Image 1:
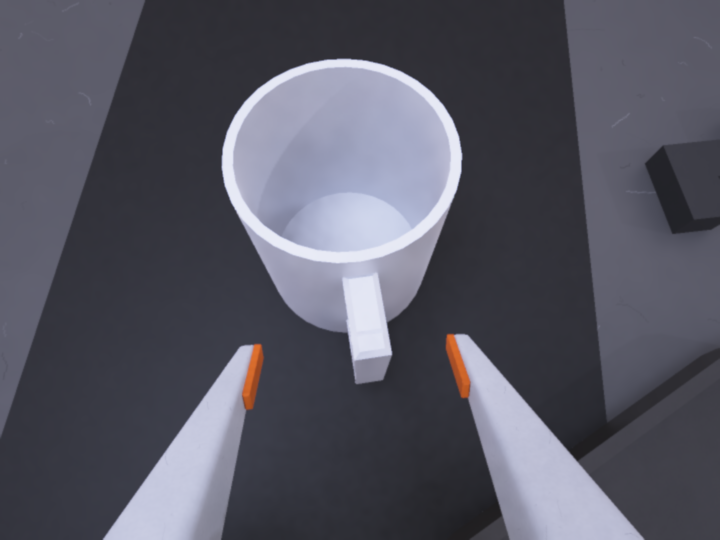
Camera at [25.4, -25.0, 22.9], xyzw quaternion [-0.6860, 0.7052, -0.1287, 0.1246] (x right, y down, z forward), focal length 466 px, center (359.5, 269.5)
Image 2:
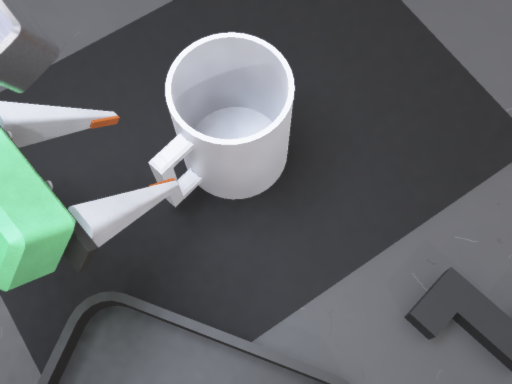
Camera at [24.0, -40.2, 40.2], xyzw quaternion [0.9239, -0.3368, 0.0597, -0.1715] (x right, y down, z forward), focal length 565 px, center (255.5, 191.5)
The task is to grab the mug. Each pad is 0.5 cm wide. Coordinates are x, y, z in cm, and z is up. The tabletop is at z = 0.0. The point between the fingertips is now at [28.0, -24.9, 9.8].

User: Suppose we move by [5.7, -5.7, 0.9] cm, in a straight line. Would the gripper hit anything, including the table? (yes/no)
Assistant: no
